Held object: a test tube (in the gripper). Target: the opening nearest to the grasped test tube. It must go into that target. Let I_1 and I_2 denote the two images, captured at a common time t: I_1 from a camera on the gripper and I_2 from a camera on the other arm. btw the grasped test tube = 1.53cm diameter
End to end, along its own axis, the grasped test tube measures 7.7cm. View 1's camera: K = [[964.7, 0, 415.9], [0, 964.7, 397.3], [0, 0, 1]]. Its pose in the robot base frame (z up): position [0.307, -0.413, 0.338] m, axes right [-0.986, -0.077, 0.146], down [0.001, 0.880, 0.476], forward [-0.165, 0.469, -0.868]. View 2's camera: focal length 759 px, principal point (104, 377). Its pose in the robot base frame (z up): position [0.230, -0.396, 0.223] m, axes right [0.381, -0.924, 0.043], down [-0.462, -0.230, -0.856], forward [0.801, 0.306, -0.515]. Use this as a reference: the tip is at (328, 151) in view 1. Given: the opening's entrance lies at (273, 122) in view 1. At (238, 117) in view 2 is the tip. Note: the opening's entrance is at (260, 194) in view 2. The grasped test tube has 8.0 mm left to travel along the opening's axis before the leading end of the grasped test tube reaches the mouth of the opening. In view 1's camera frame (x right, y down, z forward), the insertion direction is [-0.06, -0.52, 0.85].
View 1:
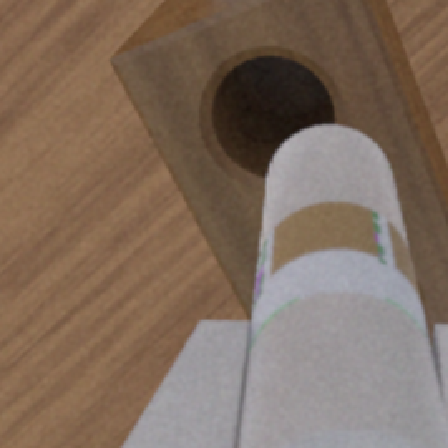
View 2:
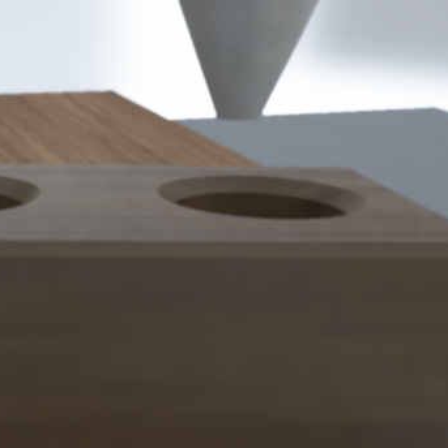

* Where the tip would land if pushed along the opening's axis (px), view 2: (229, 209)
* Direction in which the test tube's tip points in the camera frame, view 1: [-0.09, -0.53, 0.84]
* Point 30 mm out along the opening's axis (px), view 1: (255, 197)
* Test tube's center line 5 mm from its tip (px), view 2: (243, 54)
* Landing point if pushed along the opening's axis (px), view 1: (329, 134)
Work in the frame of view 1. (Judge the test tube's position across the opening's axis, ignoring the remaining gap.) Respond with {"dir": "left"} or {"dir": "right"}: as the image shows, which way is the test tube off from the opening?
{"dir": "right"}
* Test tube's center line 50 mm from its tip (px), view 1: (338, 329)
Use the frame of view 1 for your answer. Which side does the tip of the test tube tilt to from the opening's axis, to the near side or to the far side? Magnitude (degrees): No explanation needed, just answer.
0°
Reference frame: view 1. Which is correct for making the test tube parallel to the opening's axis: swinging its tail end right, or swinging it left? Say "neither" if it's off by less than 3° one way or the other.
neither
